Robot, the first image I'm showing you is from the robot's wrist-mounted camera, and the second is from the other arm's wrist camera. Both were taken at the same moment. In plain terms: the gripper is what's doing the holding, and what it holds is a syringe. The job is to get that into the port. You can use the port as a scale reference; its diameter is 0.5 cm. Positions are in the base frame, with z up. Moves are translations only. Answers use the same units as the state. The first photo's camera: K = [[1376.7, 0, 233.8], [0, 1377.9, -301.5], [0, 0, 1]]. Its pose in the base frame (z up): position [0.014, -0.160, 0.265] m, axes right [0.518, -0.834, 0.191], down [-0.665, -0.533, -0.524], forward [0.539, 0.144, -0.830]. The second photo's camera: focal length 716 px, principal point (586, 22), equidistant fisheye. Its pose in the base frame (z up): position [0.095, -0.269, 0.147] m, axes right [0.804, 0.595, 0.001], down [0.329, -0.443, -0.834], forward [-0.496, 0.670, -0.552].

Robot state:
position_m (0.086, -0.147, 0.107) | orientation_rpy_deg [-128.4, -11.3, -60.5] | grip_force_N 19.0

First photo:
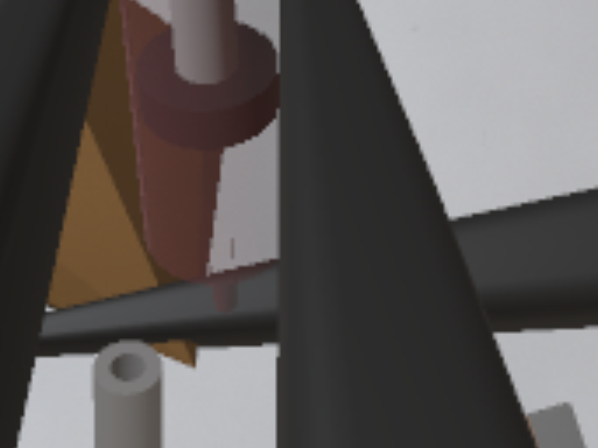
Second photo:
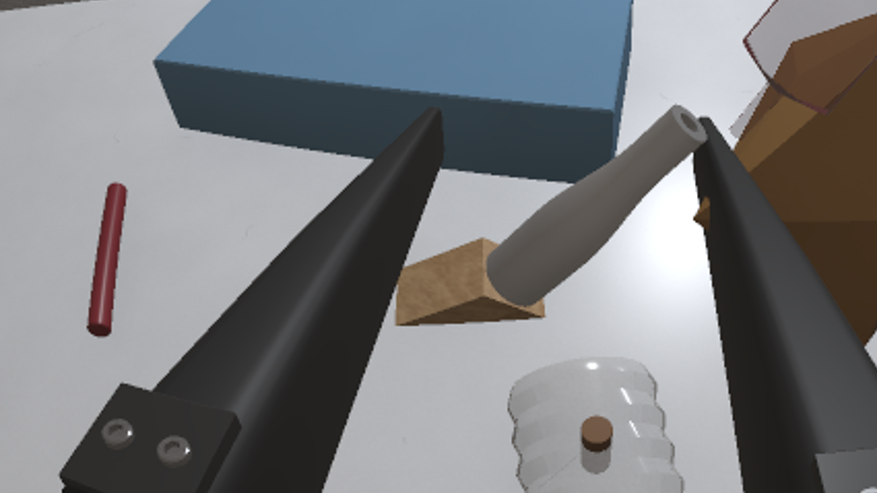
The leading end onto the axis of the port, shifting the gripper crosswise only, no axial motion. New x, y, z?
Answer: (0.078, -0.136, 0.106)
